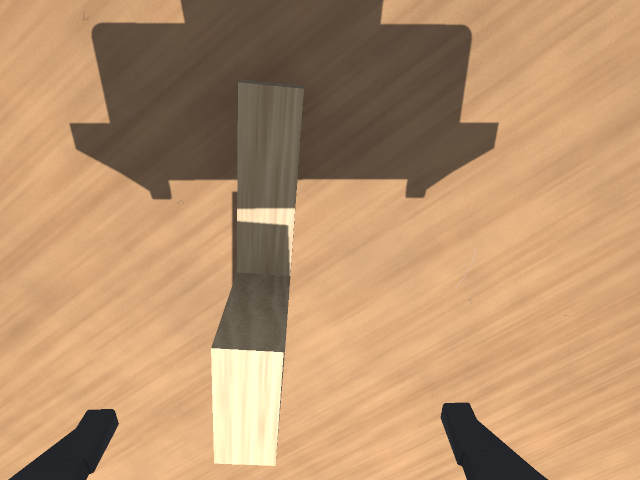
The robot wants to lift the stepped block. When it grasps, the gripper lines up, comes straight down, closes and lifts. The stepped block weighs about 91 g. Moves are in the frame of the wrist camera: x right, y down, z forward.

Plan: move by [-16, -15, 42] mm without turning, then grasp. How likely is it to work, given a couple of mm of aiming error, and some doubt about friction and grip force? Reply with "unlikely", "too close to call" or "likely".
likely

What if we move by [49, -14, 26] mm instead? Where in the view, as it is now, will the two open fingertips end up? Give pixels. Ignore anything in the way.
[280, 351] and [546, 347]

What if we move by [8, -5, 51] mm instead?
[194, 355] and [424, 351]
